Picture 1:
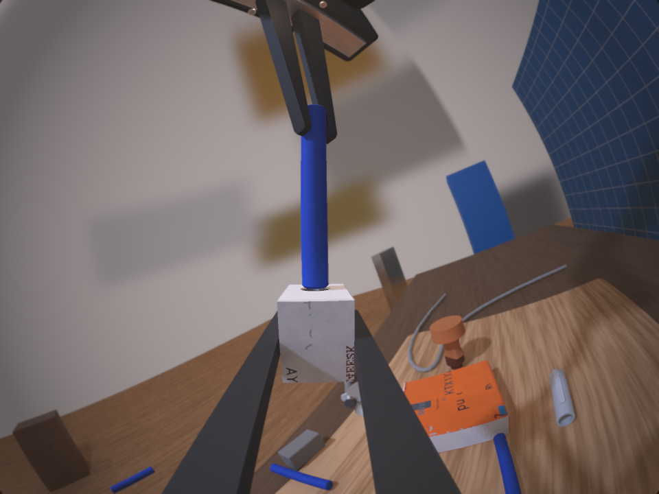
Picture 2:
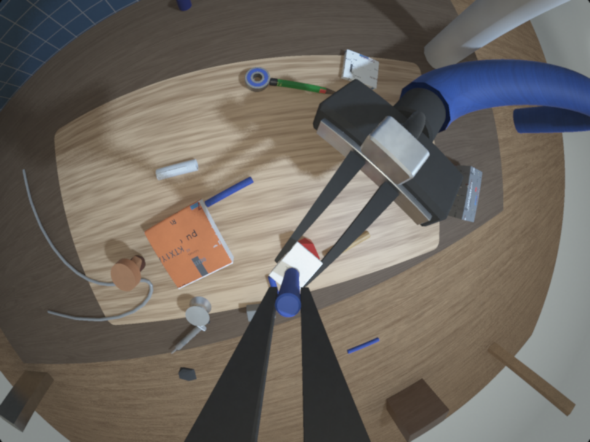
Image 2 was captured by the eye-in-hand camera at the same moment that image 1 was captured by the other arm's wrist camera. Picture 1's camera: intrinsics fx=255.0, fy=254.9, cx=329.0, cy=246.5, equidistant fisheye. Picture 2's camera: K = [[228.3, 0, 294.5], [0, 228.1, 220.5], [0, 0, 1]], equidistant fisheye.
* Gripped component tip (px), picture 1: [315, 287]
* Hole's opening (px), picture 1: [315, 288]
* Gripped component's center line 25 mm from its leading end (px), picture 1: [314, 212]
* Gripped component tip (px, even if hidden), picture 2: [291, 274]
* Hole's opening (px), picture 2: [291, 274]
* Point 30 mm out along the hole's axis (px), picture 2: [290, 284]
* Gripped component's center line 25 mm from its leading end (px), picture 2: [290, 282]
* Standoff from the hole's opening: 0.5 mm
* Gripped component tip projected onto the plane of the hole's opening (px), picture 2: [291, 274]
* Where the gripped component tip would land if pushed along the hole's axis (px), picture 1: [315, 288]
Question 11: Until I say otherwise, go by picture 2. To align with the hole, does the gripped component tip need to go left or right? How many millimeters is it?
0.0 mm
